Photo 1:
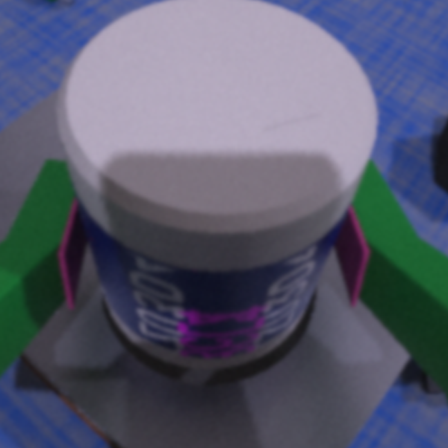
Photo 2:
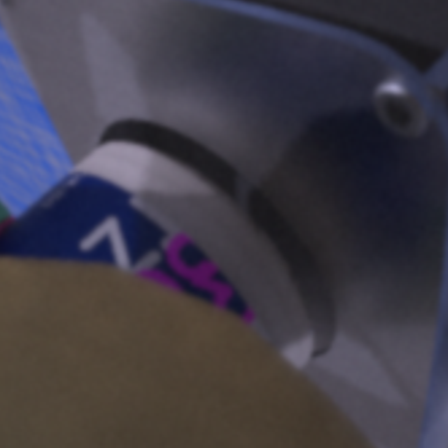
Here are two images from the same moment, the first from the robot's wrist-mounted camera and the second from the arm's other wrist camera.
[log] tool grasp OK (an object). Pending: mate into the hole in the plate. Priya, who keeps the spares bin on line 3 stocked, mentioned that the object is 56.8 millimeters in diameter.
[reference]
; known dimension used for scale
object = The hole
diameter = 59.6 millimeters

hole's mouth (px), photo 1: (209, 280)
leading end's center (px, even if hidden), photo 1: (206, 271)
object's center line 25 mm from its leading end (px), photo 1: (210, 224)
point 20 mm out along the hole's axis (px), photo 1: (211, 244)
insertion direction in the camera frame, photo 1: [0.00, 0.66, 0.75]
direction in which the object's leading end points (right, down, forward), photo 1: [-0.01, 0.66, 0.75]
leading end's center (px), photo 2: (202, 255)
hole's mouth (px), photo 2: (209, 246)
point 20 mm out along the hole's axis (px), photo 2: (136, 317)
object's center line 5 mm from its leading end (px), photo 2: (184, 272)
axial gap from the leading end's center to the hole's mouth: 1.5 mm
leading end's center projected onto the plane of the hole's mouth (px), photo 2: (207, 249)
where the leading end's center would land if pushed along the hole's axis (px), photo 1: (206, 274)
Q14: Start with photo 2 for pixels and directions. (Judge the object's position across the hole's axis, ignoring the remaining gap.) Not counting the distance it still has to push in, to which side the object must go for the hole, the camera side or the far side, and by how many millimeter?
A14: To the camera side, 1.9 mm.
